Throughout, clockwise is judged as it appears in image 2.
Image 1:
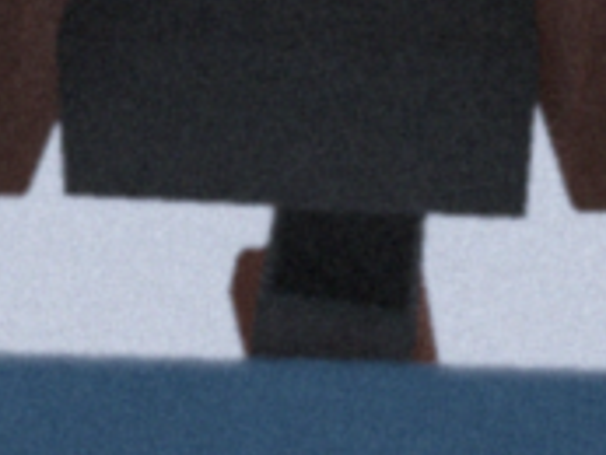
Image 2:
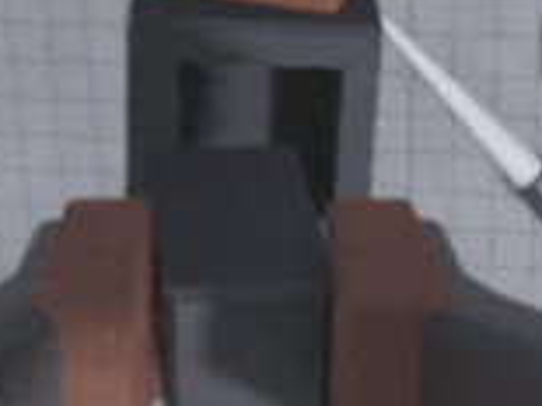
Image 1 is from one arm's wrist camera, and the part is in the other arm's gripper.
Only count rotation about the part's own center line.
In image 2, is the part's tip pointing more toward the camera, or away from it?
Away
